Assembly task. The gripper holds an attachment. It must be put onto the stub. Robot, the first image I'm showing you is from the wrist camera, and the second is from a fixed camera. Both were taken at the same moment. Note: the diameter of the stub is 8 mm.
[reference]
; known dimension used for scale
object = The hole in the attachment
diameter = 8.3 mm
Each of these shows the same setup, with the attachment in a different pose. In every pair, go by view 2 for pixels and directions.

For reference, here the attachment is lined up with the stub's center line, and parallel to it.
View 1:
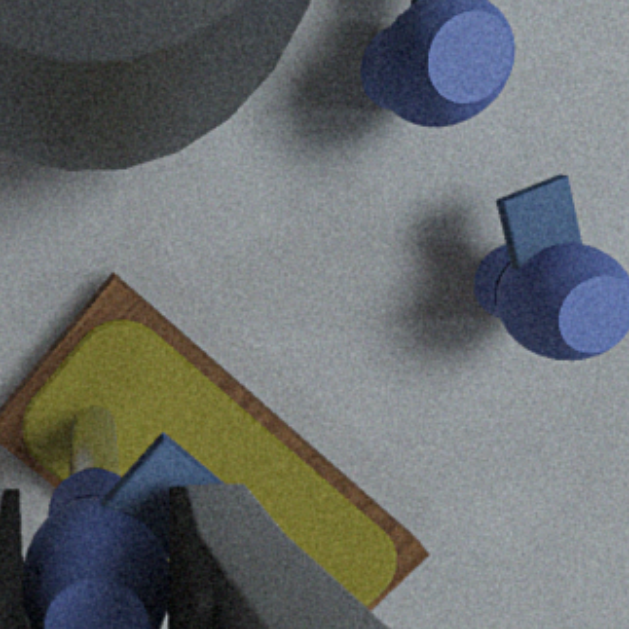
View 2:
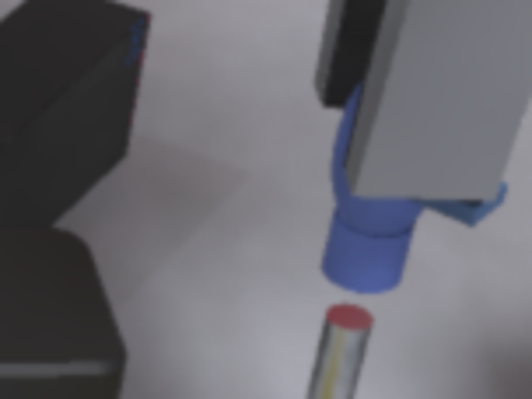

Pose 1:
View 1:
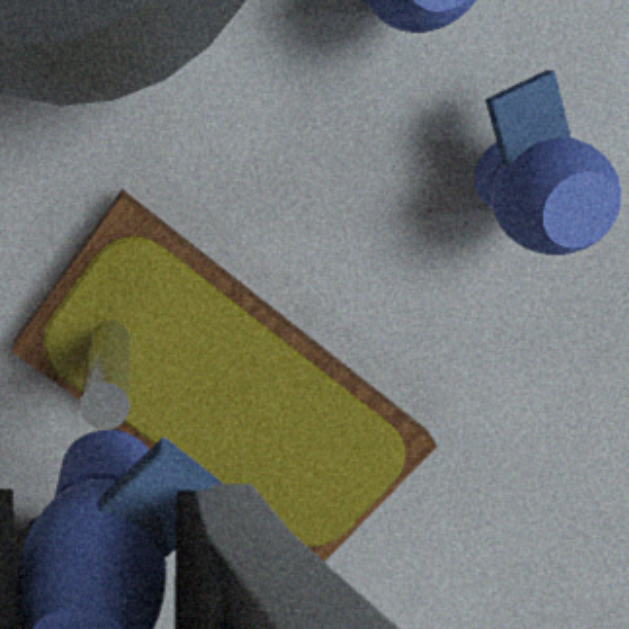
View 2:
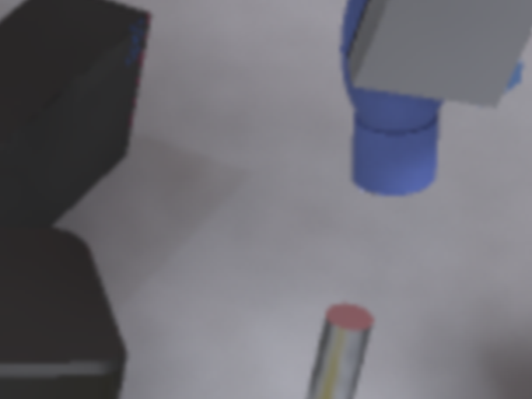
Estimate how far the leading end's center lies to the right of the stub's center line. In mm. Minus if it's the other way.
1.4
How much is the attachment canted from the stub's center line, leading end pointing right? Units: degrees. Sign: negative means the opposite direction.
10
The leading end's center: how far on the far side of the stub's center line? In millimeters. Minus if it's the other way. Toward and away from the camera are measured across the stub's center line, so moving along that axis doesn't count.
-1.1
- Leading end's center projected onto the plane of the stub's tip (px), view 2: (357, 322)

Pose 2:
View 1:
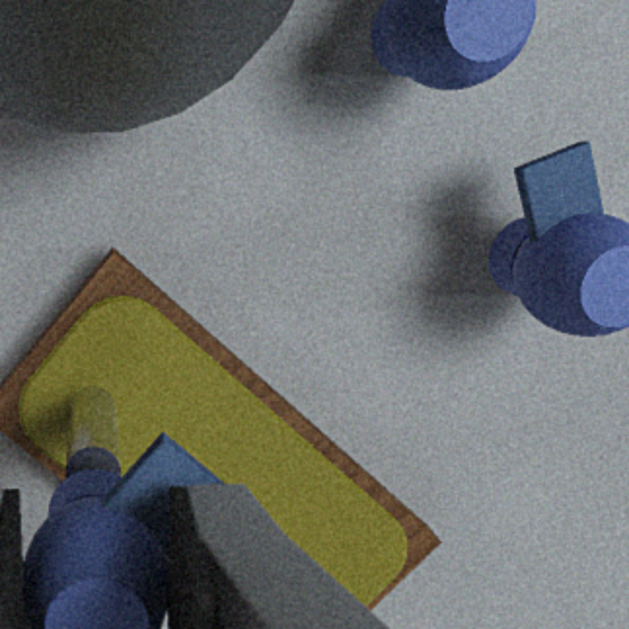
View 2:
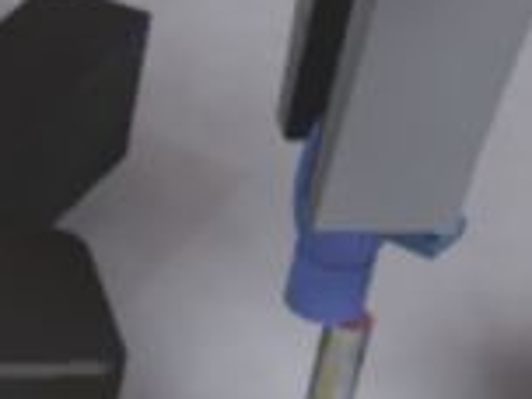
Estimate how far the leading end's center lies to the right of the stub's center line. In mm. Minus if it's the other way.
-4.7
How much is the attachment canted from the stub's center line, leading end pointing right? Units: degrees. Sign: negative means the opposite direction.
0
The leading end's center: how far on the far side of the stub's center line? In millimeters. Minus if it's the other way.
-1.6
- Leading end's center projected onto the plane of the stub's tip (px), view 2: (320, 316)
